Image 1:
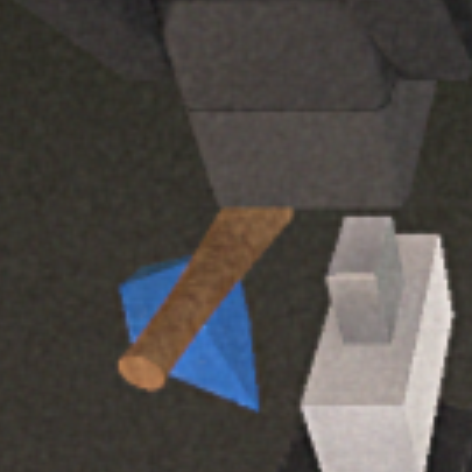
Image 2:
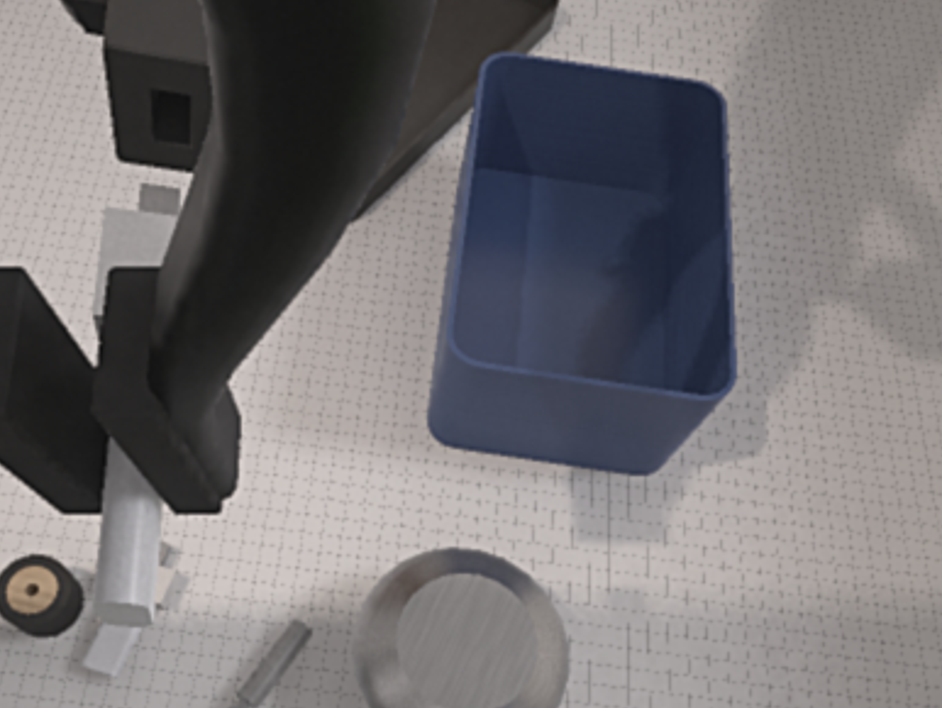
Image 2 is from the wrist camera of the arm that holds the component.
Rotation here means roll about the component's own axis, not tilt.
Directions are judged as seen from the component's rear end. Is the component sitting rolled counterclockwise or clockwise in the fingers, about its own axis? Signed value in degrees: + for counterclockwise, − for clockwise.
-13

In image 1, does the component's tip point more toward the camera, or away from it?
toward
